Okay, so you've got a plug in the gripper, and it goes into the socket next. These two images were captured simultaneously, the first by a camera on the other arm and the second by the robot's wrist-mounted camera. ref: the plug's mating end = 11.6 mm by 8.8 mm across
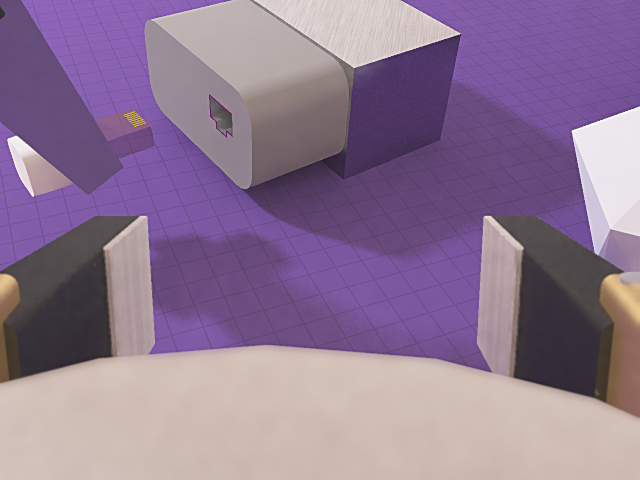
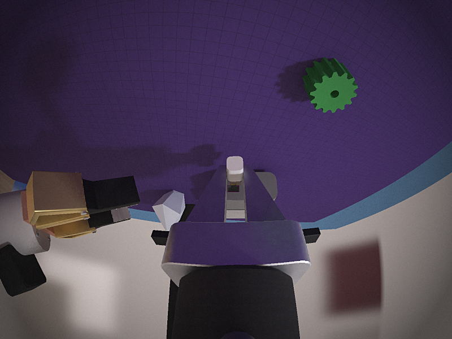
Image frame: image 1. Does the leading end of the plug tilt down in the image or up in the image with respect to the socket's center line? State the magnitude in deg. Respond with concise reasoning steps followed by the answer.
Leading end at (144, 126)
30 mm back along its center line: (38, 162)
If it were straight, that would be at (38, 160)
The difference has a component of 2.0 px down in the image
At about 3.93 px/mm, that's 2.0 / 3.93 = 0.5 mm
Its back end leans asin(0.5 / 30) = 1° that way, so its leading end points up in the image
So: Up, 1°
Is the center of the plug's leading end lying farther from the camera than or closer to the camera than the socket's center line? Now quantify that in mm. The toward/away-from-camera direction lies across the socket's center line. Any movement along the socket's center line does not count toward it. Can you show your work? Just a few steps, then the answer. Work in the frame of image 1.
Image 1: leading end at (144, 126), socket at (220, 115)
Image 2: leading end at (234, 182), socket at (233, 188)
Let g be the gap along the axis, d the offset away from image 1's camera, and s the offset downward in image 1
s ≈ -3.5 mm
In image 1 it looks 21.4 mm out along the axis: 0.91 g + 0.41 d = 21.4
In image 2 it looks 1.6 mm across the axis (right is positive): 0.84 d - 0.54 s = 1.6
Solving: g = 23.7 mm, d = -0.3 mm
So: Closer, 0.3 mm
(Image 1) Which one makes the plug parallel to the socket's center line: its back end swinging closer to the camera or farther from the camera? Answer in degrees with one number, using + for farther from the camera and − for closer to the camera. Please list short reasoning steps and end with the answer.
If it were straight, the plug would be seen about 71° from end-on
It's seen about 72° from end-on
Its back end leans 72 - 71 = 1° farther from the camera, so its leading end points closer to the camera
So: -1
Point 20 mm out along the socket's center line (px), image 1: (159, 135)
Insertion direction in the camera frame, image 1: [0.80, -0.36, 0.48]
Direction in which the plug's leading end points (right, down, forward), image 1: [0.80, -0.38, 0.46]
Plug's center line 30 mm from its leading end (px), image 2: (234, 166)
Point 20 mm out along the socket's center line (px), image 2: (233, 180)
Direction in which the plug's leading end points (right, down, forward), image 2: [0.04, 0.50, 0.86]
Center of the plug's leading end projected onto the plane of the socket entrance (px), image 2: (234, 191)
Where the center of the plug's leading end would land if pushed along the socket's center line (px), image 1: (217, 103)
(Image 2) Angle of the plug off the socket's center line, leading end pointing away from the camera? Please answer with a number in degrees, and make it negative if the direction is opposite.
-1
